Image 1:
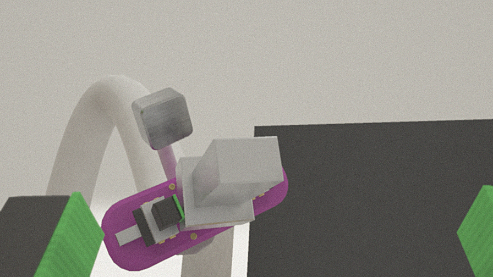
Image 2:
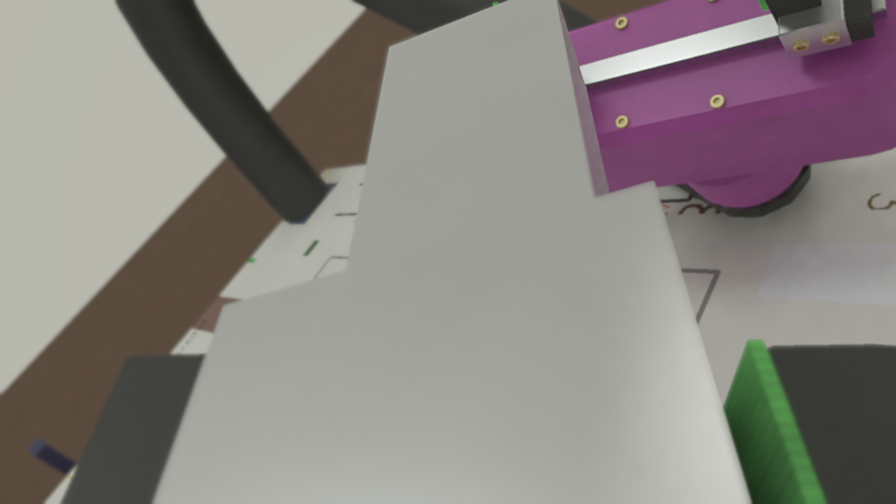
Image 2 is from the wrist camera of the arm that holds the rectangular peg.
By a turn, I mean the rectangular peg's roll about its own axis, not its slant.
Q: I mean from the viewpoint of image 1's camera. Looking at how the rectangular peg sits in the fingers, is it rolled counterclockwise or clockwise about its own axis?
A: Clockwise
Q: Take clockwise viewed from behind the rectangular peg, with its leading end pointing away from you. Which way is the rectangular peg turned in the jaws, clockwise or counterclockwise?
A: Counterclockwise
